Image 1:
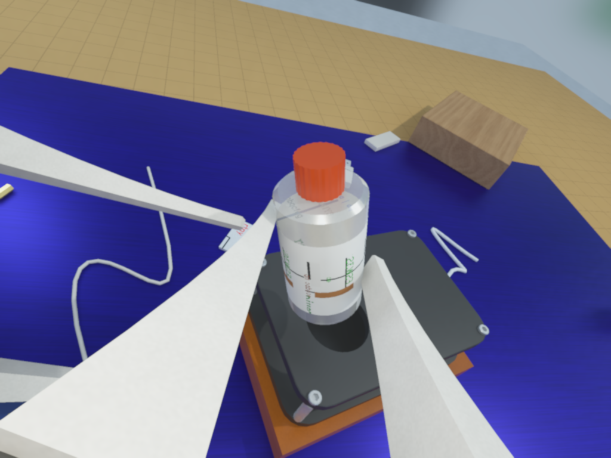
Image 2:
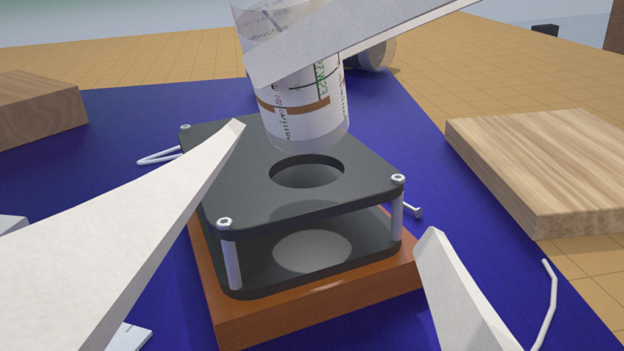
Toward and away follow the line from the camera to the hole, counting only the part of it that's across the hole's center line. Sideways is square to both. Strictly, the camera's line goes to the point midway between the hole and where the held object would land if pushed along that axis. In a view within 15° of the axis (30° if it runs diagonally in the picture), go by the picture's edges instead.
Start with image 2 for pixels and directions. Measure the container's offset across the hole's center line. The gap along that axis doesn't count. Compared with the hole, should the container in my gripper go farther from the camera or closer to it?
It should go farther from the camera.
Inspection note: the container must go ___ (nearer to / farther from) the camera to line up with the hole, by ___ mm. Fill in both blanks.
Farther from, 15.1 mm
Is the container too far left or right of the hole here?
right
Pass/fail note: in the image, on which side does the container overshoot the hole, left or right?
Right
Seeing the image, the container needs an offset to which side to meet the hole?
The left
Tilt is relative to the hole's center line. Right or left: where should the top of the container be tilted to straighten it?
right
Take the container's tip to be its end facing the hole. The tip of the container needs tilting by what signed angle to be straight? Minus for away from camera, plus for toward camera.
+17.9°
